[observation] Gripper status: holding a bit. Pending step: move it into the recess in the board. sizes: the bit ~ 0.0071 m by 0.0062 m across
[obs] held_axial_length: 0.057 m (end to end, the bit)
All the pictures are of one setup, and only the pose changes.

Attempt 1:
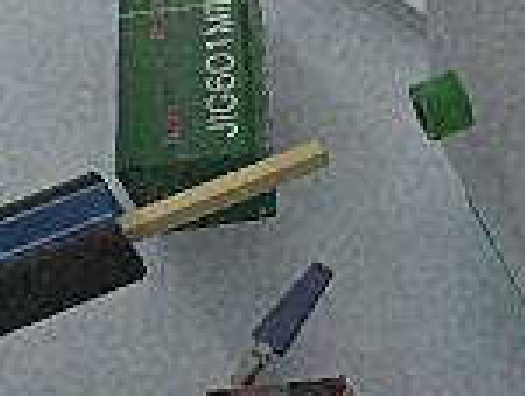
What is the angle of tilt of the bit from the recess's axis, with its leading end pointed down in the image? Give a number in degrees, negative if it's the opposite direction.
0.0
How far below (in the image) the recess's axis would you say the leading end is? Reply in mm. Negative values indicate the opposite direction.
0
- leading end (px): (324, 152)

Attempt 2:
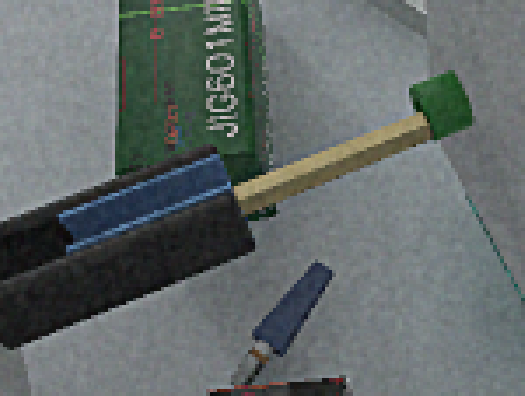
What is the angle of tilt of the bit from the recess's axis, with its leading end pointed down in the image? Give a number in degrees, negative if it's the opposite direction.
-0.3
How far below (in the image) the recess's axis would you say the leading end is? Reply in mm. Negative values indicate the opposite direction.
3
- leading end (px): (427, 125)

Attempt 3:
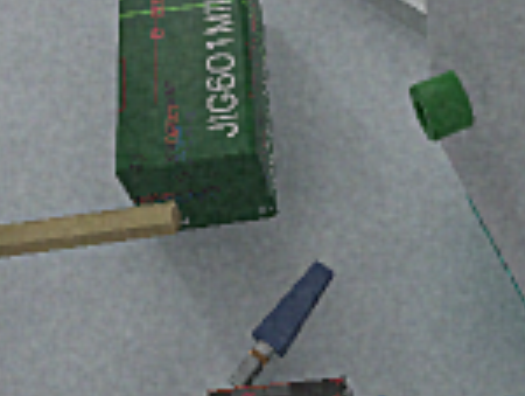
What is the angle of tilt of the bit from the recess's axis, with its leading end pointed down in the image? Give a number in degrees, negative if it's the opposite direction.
14.1
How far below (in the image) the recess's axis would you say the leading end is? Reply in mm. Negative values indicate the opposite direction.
1
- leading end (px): (177, 217)
